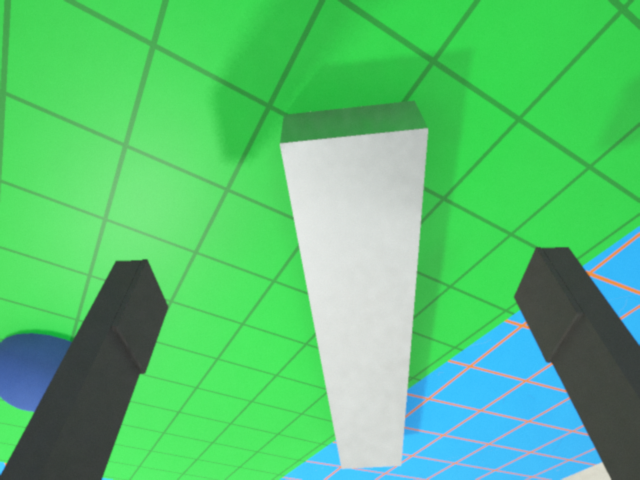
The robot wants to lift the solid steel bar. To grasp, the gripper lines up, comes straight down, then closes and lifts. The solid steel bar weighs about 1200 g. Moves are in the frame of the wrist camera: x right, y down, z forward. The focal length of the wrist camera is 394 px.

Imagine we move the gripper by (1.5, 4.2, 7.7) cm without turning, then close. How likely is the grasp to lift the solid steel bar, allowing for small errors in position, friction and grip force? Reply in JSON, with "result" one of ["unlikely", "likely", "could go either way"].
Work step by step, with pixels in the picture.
Open fingertips: (257, 356) and (470, 350)
Their height above the table: 0.8 cm
Way in: clear.
The fingers overlap it by 1.0 cm from their tips.
Width at the pads: 3.9 cm
Once gripped, the pads press on it about 5° from head-on.
Weight: about 1200 g
Center of mass: (364, 355), 0.1 cm horizontally from the middle of where it's gripped
The pads can hold that.
Answer: {"result": "likely"}
